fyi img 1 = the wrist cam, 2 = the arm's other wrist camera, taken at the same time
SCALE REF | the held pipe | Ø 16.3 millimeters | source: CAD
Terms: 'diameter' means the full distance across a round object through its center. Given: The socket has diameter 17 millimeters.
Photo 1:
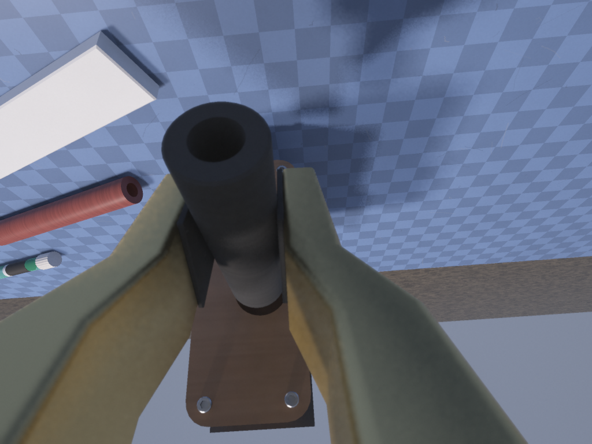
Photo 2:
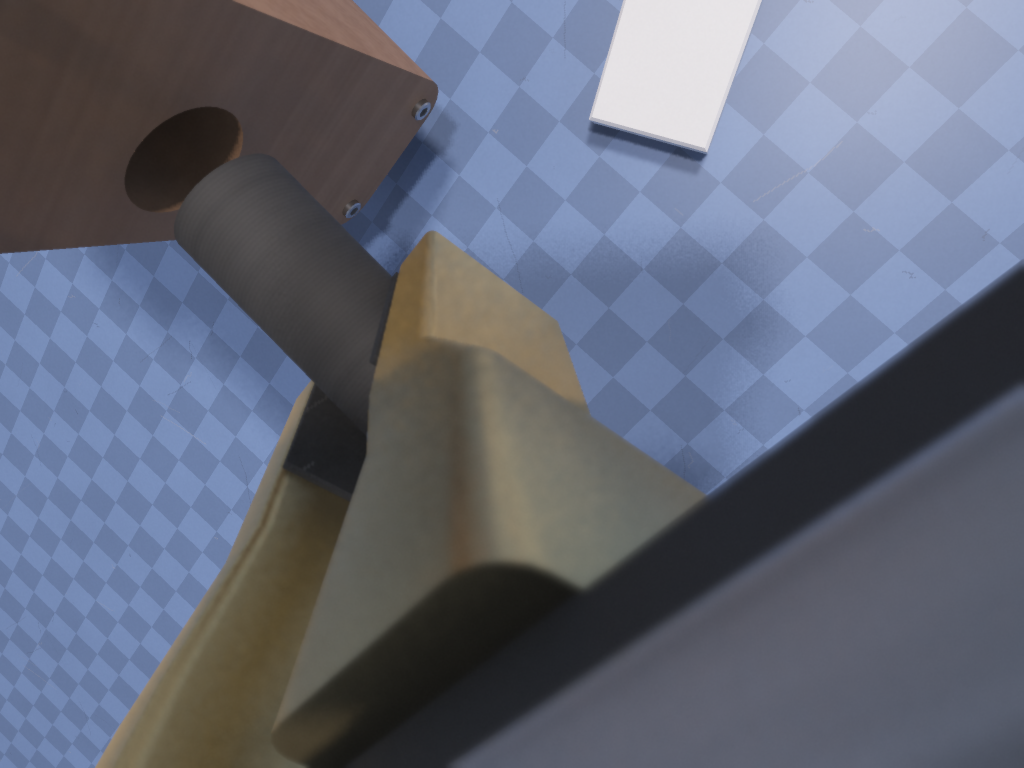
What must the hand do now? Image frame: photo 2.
It's lined up and straight, so push it straight in.
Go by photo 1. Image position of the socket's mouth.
(260, 289)
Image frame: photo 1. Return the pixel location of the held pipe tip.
(257, 281)
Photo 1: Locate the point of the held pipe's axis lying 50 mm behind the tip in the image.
(230, 188)
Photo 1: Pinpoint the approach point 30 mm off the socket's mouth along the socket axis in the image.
(250, 251)
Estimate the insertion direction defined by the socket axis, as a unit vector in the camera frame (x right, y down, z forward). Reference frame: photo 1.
[0.00, 0.48, 0.88]
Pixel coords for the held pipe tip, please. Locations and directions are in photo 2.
(231, 204)
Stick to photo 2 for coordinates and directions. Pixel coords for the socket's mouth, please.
(187, 162)
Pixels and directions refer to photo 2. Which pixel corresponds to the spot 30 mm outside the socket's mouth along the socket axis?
(350, 327)
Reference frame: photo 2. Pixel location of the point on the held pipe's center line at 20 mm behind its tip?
(340, 315)
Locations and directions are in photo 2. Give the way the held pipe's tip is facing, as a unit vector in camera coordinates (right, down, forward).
[-0.70, -0.71, 0.03]
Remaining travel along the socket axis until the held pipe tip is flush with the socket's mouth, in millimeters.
8.0 mm
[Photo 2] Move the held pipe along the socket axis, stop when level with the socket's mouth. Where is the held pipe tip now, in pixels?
(188, 160)
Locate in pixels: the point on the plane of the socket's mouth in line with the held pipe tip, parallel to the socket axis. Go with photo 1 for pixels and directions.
(260, 289)
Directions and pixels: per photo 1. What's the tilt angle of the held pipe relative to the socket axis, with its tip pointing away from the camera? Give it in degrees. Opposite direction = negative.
0
